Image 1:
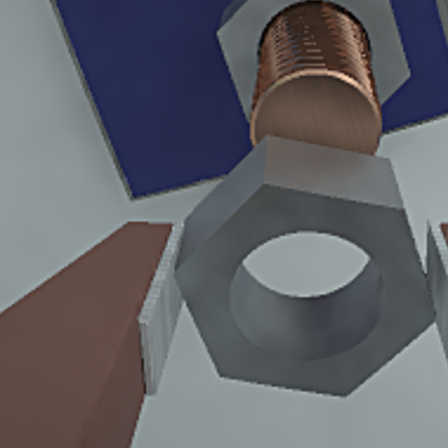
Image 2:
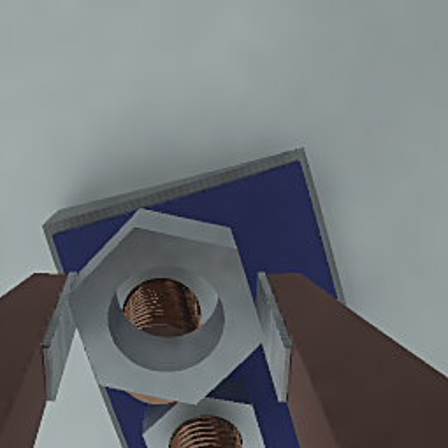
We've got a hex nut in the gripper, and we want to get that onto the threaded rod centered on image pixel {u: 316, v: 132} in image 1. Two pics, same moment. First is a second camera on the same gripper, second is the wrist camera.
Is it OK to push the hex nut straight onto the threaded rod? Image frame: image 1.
No. Swing the hex nut's rear end 2.1° farther from the camera, pivoting on its leading end. Move the hex nut 1 mm right and 14 mm closer to the camera. Then slide it straight on.

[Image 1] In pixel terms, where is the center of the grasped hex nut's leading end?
[305, 239]

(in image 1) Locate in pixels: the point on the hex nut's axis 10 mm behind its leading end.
[306, 282]

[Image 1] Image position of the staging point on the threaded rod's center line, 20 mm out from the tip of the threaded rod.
[318, 216]

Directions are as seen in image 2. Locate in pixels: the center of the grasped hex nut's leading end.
[167, 290]

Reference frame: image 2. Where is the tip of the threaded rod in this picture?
[160, 366]

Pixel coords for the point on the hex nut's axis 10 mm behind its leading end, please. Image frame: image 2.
[166, 312]

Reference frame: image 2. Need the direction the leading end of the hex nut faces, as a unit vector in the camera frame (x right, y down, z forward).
[0.02, -0.04, 1.00]

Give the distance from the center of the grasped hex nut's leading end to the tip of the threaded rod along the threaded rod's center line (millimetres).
1 mm

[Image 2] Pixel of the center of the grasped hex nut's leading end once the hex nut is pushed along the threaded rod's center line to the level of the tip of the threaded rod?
[167, 289]

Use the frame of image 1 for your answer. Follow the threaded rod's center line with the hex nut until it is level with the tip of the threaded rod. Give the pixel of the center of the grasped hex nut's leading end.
[305, 236]
